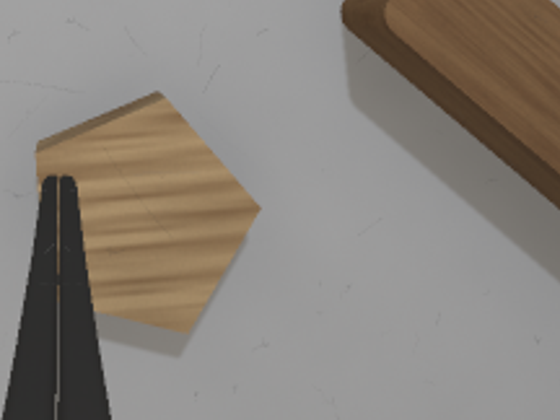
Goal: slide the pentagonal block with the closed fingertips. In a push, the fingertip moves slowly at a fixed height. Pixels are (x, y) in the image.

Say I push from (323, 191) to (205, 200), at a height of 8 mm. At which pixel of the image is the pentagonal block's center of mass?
(136, 209)

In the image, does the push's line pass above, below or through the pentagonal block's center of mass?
Through it

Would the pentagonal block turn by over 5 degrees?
No.
